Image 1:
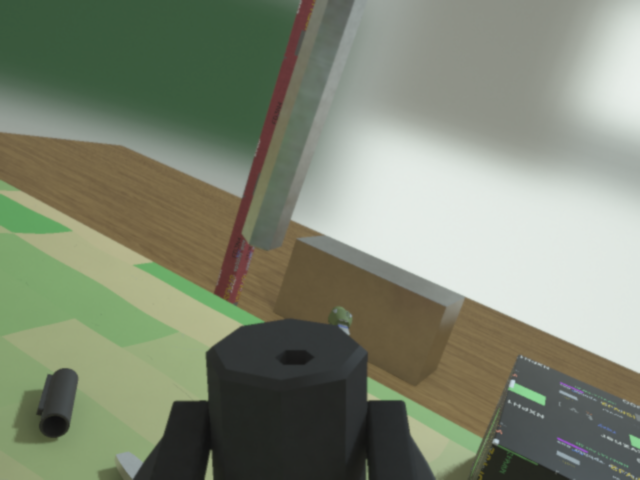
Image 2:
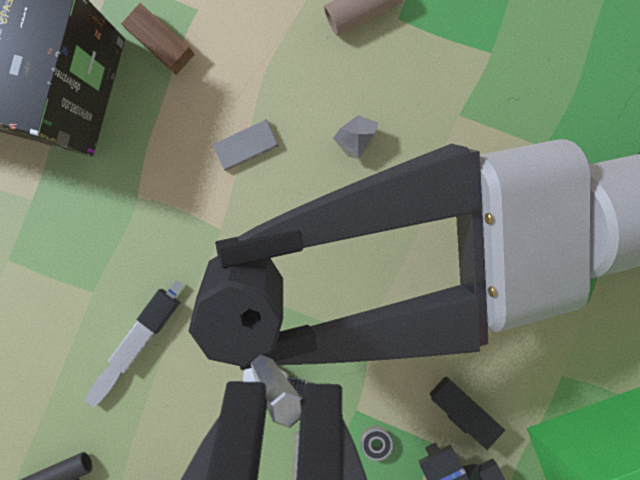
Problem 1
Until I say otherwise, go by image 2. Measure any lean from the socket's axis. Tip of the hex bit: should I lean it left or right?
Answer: Right.
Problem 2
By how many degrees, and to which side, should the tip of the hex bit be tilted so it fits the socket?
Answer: 4° to the right
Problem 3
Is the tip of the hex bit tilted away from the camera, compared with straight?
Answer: Yes
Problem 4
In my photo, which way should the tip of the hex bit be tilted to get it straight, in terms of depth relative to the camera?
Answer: Toward the camera
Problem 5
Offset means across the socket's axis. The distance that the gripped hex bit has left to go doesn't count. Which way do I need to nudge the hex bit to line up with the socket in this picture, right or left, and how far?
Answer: Left, 6 mm
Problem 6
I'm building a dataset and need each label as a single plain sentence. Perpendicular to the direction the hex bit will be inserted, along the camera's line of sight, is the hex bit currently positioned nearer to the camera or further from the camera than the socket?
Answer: It is positioned further from the camera.
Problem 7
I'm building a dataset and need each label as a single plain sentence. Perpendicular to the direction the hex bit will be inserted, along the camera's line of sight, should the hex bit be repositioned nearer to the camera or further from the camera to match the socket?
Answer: It should be repositioned nearer to the camera.
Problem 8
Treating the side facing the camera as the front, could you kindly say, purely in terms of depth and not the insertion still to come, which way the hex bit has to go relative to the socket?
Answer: Toward the front
